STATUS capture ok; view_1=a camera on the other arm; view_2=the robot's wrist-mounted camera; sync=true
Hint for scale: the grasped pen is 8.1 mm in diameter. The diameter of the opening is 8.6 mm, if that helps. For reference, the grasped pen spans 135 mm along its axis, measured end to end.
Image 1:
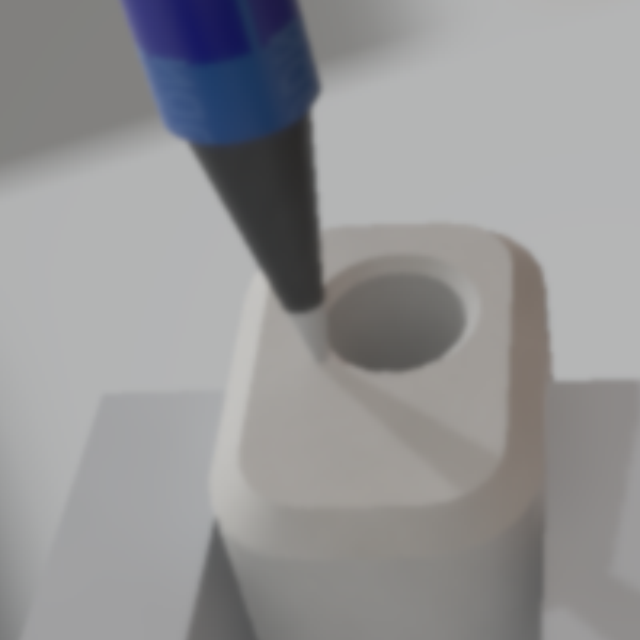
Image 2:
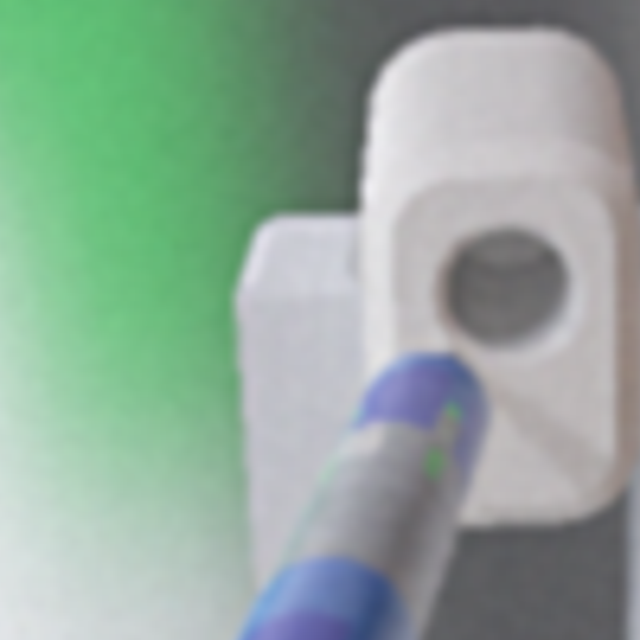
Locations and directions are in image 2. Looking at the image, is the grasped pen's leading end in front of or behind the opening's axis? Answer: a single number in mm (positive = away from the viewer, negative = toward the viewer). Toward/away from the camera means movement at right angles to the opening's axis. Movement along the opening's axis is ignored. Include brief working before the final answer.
Image 2: leading end at (452, 356), opening at (509, 294)
Image 1: leading end at (320, 359), opening at (394, 311)
Let g be the gap along the axis, d the offset away from image 2's camera, and s the offset to the right in image 2
s ≈ -3.8 mm
In image 2 it looks 3.8 mm out along the axis: 0.3 g + 0.95 d + 0.03 s = 3.8
In image 1 it looks -2.0 mm out along the axis: 0.73 g - 0.67 d - 0.15 s = -2.0
Solving: g = 0.2 mm, d = 4.1 mm
Answer: 4.1
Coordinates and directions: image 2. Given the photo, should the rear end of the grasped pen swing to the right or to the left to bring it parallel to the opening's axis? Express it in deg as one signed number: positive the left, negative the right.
-5
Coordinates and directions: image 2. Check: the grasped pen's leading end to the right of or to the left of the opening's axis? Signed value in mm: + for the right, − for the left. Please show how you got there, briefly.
Leading end at (452, 356), opening at (509, 294)
Gap along the axis ≈ 0.2 mm
Pushed straight in, it lands at (452, 355)
Its miss has a component of 57.4 px to the left
Scale that way ≈ 15.0 px/mm
Offset = 57.4 / 15.0 = 3.8 mm
Answer: -3.8
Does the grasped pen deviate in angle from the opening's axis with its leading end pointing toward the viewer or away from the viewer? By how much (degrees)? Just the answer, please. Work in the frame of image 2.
away, 6°
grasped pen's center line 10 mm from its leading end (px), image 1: (277, 215)
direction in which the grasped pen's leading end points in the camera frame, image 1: [0.11, 0.73, 0.68]
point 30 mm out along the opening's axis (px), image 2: (515, 451)
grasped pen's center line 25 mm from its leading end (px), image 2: (413, 446)
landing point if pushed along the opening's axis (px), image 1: (321, 361)
